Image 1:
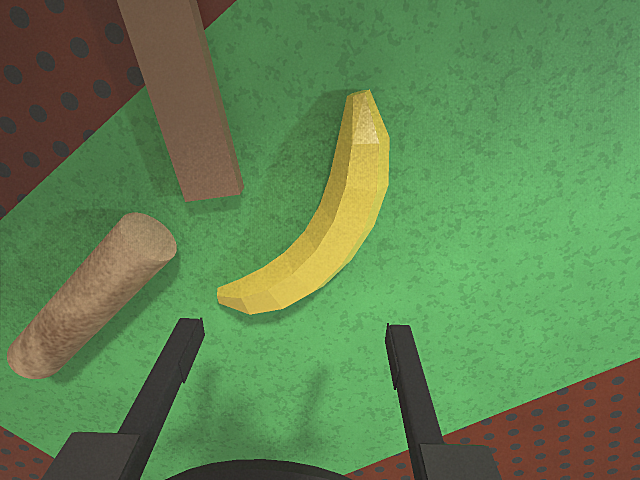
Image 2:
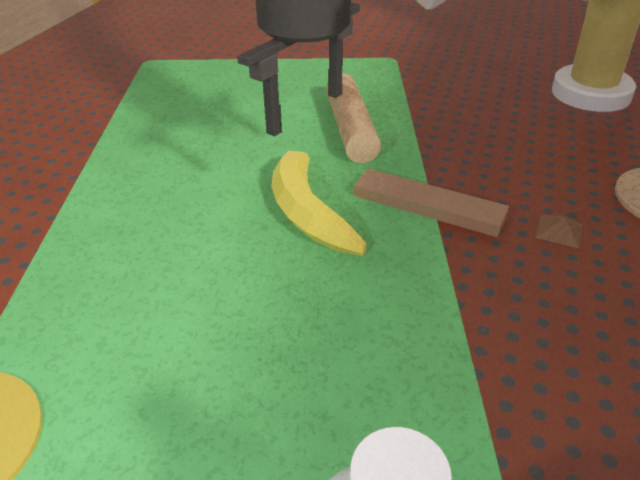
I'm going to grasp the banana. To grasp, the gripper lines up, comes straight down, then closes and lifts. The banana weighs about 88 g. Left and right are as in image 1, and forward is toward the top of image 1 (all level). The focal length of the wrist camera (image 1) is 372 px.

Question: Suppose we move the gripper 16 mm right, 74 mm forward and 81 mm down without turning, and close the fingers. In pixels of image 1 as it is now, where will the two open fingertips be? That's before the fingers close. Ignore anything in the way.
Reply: (263, 100) and (409, 103)

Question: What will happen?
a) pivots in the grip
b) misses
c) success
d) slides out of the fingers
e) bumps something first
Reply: d

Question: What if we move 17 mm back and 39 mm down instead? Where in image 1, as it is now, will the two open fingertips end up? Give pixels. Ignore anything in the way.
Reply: (231, 301) and (372, 305)

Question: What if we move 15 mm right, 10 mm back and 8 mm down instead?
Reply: (246, 331) and (415, 336)
